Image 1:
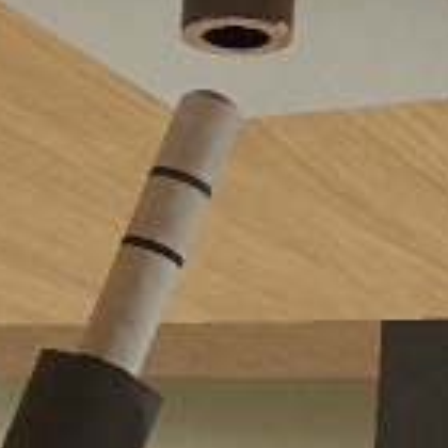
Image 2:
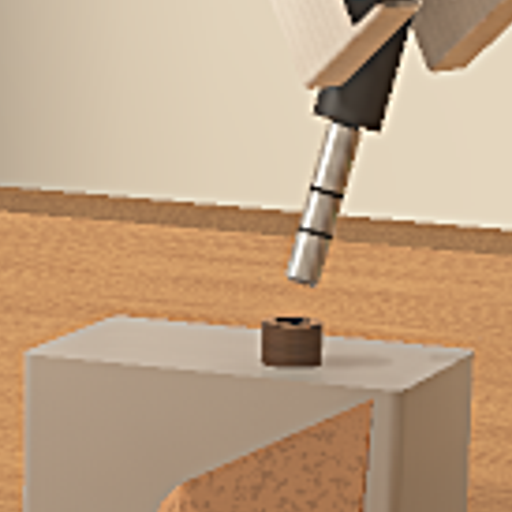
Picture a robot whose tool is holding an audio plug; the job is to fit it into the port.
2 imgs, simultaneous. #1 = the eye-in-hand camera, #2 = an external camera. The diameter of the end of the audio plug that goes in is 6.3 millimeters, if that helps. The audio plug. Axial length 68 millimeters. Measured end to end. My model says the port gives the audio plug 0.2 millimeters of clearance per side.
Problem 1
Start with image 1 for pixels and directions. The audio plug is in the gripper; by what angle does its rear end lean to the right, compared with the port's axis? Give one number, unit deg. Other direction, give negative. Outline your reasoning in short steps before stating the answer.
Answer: Tip at (214, 99)
30 mm back along its center line: (101, 375)
If it were straight, that would be at (191, 398)
The difference has a component of 91.0 px to the left
At about 10.47 px/mm, that's 91.0 / 10.47 = 8.7 mm
Its rear end leans asin(8.7 / 30) = 17° that way, so its tip points to the right
Answer: -17
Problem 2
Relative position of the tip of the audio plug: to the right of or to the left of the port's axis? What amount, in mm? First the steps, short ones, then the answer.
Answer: Tip at (214, 99), port at (236, 37)
Gap along the axis ≈ 6.6 mm
Pushed straight in, it lands at (218, 36)
Its miss has a component of 17.1 px to the left
Scale that way ≈ 10.18 px/mm
Offset = 17.1 / 10.18 = 1.7 mm
Answer: 1.7 mm left
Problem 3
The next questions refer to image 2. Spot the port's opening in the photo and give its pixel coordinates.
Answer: (292, 321)
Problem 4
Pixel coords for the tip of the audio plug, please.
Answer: (300, 284)
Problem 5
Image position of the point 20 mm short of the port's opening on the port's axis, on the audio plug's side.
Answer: (295, 210)
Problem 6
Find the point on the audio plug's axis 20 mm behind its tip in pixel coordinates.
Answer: (331, 176)
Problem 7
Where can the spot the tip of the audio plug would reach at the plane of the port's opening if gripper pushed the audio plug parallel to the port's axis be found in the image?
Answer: (299, 320)
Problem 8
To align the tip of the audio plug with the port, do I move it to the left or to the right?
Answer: Left
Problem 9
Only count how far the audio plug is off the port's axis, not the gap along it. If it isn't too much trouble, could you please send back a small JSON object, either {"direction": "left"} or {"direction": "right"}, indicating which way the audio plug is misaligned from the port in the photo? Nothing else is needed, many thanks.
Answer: {"direction": "right"}
